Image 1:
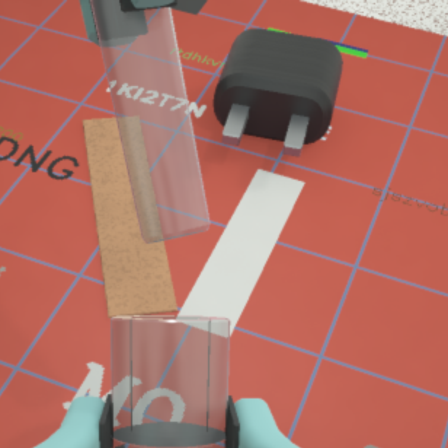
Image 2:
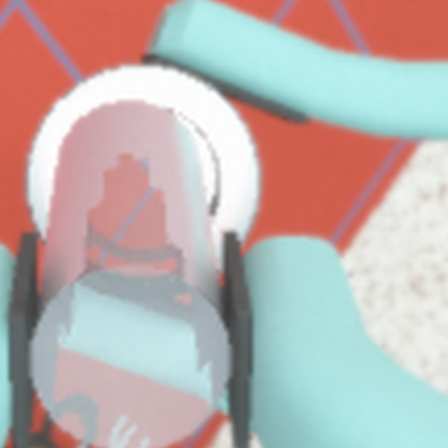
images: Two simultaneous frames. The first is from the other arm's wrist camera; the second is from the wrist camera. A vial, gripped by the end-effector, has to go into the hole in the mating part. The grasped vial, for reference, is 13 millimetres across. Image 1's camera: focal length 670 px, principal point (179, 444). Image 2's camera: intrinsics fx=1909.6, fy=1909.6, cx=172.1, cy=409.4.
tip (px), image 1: (177, 236)
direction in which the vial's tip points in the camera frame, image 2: [-0.02, -0.38, 0.93]
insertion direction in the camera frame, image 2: [-0.01, -0.14, 0.99]
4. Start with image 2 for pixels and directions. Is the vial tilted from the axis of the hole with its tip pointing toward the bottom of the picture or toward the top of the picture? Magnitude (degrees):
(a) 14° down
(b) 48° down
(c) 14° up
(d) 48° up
c
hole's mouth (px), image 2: (143, 183)
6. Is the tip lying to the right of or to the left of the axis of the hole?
left
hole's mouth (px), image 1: (170, 317)
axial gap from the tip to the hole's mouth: 15 mm
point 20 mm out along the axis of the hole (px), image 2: (142, 190)
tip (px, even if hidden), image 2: (128, 169)
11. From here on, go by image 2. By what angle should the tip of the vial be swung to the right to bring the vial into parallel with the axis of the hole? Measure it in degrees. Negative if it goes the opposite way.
1
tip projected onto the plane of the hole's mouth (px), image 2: (130, 166)
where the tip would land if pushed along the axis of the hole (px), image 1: (176, 317)
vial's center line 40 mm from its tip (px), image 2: (130, 320)
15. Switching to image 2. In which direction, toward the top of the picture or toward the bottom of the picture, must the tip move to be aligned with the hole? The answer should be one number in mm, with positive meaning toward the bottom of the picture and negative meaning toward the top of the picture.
2
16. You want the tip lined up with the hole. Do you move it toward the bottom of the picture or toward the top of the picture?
down
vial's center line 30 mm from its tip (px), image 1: (141, 59)
